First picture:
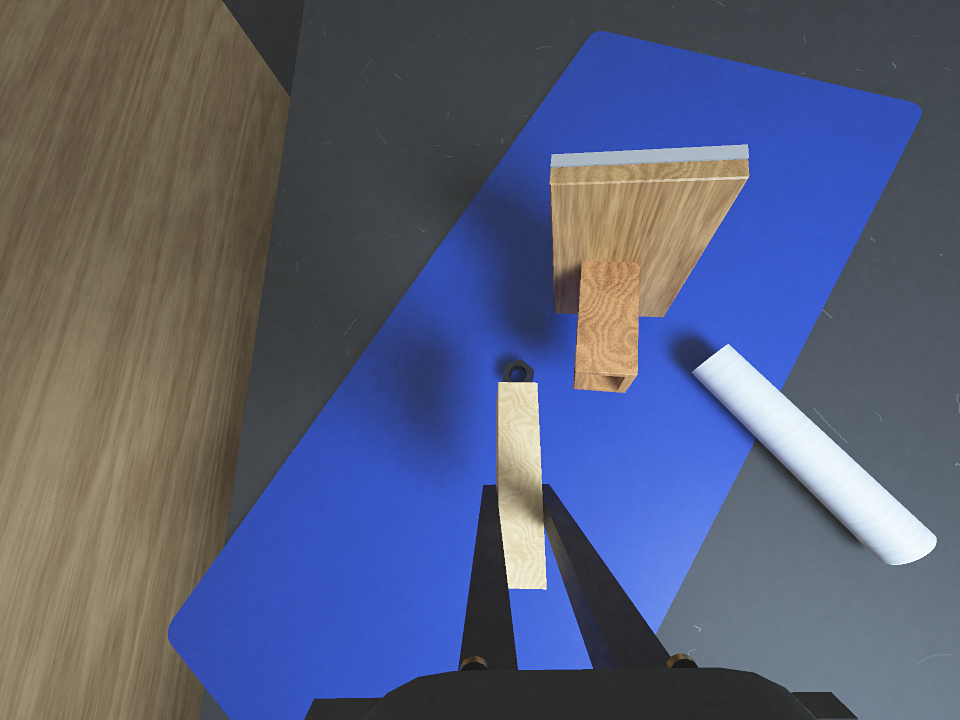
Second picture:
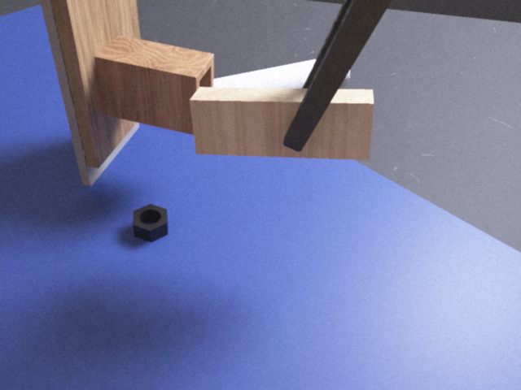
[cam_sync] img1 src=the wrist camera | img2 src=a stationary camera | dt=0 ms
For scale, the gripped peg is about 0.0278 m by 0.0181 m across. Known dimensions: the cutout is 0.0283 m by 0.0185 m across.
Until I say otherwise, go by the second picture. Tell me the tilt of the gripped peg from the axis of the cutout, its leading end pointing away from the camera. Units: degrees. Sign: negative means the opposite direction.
-2
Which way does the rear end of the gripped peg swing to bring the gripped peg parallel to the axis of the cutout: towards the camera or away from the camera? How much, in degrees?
towards, 2 deg
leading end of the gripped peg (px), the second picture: [197, 120]
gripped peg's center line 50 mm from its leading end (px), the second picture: [299, 123]
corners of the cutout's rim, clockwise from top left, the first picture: [584, 374], [625, 377], [617, 390], [581, 387]
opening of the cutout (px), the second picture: [205, 95]
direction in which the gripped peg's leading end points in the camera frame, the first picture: [0.02, -0.91, 0.42]
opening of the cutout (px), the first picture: [601, 382]
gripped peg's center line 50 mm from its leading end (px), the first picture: [517, 499]
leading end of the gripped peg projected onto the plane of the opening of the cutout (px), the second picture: [175, 115]
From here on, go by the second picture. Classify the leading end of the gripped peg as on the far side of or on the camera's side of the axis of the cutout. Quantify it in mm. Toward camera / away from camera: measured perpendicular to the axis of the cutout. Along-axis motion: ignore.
camera's side, 42 mm
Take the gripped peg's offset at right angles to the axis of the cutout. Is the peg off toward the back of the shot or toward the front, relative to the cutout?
Toward the front
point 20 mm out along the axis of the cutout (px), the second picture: [239, 102]
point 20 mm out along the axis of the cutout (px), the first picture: [600, 421]
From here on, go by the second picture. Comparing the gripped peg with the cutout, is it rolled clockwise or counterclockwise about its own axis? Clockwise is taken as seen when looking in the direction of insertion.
clockwise
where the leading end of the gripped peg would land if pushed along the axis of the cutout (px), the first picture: [517, 370]
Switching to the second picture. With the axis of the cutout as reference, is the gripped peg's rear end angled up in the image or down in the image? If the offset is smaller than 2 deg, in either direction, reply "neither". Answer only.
up
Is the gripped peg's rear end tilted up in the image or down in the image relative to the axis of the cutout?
up
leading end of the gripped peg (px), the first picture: [515, 392]
